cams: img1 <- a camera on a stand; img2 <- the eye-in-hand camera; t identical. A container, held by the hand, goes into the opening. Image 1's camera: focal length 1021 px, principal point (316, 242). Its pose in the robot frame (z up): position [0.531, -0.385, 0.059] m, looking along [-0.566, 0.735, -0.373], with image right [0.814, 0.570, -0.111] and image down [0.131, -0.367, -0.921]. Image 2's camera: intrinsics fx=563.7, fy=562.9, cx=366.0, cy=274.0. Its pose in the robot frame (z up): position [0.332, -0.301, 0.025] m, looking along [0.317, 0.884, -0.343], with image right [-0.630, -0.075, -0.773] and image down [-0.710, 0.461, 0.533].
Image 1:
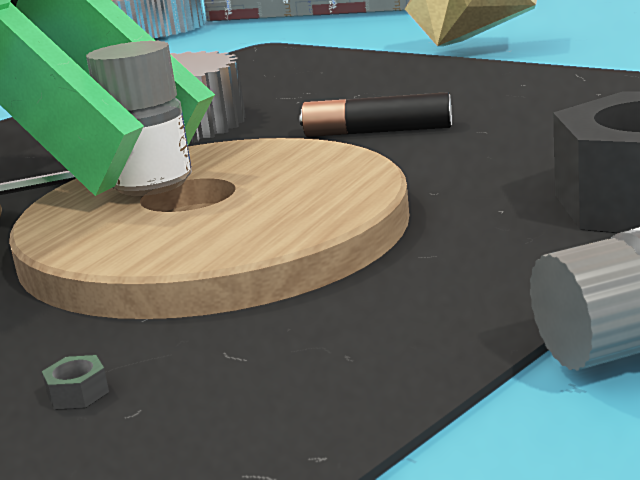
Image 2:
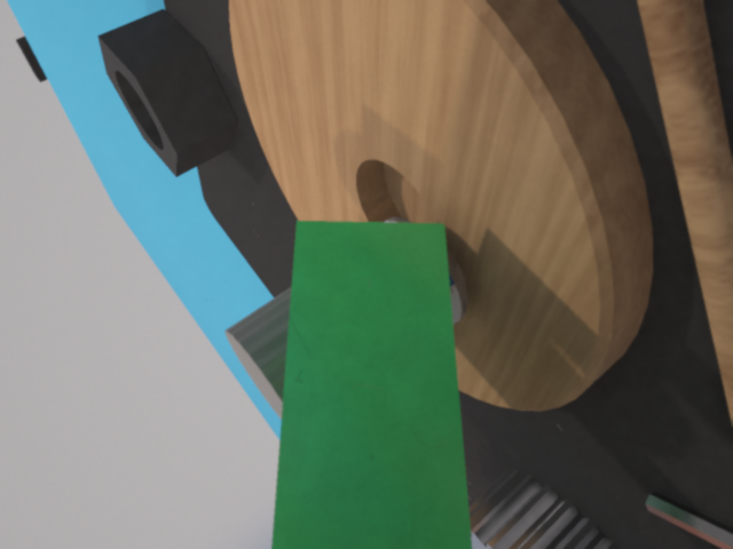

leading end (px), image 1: (152, 184)
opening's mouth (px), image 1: (187, 194)
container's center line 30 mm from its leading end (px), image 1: (129, 63)
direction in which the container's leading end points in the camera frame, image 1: [0.11, 0.92, 0.37]
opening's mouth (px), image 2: (397, 219)
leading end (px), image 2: (430, 264)
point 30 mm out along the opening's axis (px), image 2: (251, 316)
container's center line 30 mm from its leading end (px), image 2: (280, 372)
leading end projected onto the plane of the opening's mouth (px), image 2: (439, 258)
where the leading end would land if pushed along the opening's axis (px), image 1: (153, 191)
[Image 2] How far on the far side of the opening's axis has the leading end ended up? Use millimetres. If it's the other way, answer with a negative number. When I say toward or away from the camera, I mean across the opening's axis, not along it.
-4.5
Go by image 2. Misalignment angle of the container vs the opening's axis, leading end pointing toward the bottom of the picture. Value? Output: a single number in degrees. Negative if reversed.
0
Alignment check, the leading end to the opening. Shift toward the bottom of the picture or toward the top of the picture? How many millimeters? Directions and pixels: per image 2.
up, 9.5 mm
